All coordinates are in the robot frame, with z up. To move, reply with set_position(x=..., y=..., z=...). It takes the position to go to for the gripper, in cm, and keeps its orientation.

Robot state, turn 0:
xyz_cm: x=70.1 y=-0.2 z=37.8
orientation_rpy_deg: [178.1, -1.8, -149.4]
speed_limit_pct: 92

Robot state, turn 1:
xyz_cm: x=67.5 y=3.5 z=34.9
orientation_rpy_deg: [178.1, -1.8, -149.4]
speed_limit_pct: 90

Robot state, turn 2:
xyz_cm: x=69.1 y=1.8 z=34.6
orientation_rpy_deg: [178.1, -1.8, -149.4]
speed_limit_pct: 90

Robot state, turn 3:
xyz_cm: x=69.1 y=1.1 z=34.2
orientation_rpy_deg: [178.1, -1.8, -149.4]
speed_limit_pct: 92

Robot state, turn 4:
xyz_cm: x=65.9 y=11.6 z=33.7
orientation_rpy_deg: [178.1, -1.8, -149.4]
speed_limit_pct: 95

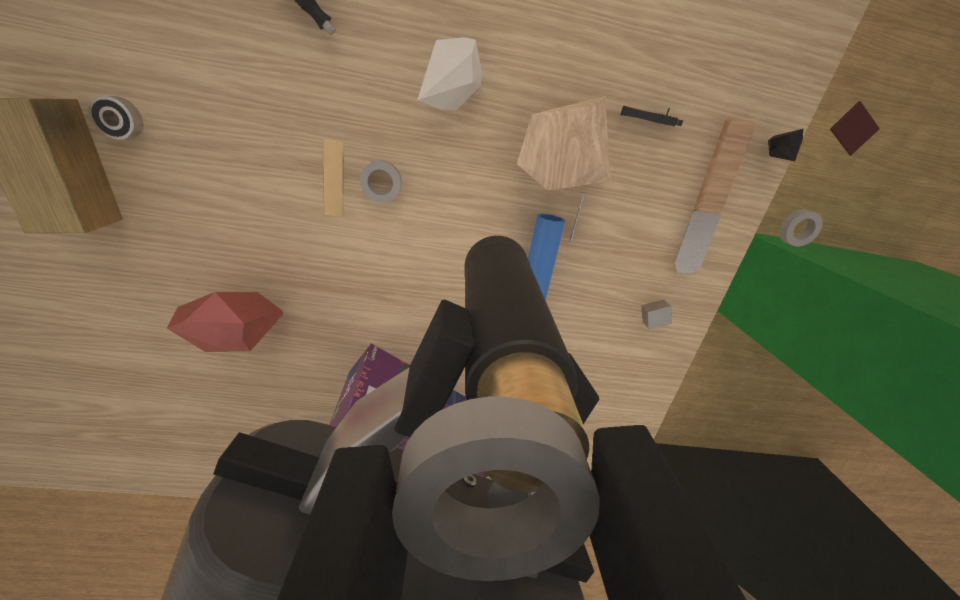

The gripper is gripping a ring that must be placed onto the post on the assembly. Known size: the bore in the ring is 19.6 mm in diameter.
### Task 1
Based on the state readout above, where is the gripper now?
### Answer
x=65.9 y=11.6 z=33.7
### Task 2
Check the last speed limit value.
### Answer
95%
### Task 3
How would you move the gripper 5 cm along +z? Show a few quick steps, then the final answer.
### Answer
Now at x=65.9 y=11.6 z=33.7
Move by x=0.0 y=0.0 z=5.0
x: 65.9 + 0.0 = 65.9
y: 11.6 + 0.0 = 11.6
z: 33.7 + 5.0 = 38.7
Answer: set_position(x=65.9, y=11.6, z=38.7)
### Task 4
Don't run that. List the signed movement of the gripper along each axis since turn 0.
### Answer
x=-4.2 y=11.8 z=-4.1
